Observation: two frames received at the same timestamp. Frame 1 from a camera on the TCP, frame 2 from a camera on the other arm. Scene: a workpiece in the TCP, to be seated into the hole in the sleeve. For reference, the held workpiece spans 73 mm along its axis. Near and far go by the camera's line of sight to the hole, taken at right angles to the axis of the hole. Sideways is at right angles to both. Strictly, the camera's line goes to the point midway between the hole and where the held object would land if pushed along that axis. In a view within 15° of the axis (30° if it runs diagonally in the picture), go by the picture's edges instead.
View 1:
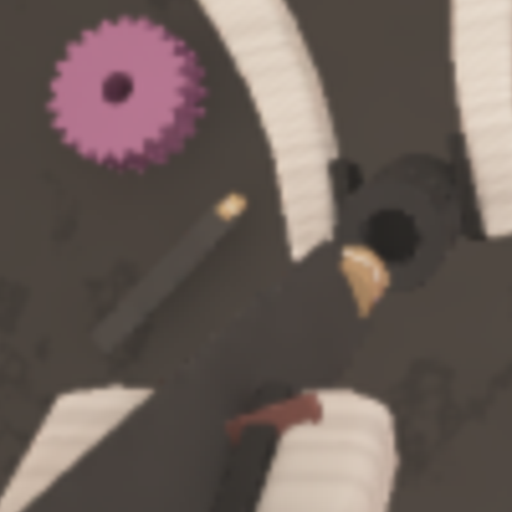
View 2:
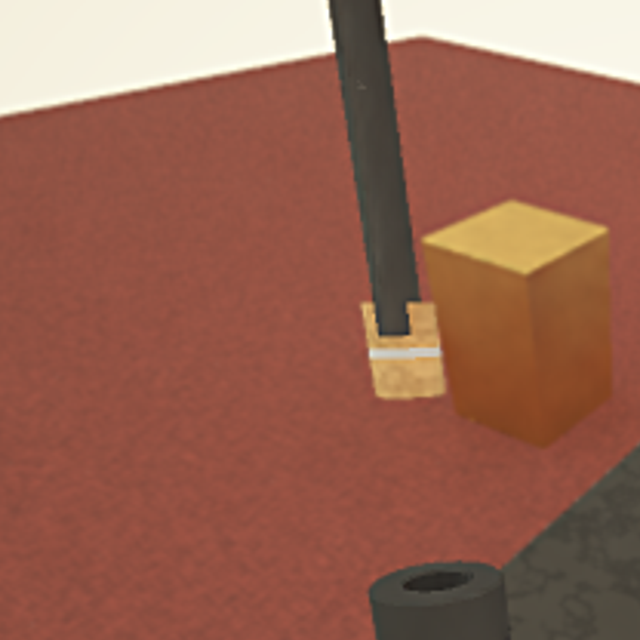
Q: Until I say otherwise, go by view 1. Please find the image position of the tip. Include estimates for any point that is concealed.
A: (356, 276)
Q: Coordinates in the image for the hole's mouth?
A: (390, 237)
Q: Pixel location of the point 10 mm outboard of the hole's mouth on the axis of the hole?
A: (374, 255)
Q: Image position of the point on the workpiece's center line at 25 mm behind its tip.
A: (297, 343)
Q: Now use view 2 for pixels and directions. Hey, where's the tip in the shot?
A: (411, 394)
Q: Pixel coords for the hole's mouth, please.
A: (437, 579)
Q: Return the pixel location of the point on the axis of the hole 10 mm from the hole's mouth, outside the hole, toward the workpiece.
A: (424, 491)
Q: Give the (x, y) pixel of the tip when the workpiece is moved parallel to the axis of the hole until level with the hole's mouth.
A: (437, 579)
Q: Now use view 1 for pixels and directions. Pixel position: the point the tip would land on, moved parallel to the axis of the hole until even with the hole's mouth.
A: (390, 237)
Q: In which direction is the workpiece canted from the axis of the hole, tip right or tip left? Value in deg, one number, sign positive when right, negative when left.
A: 0
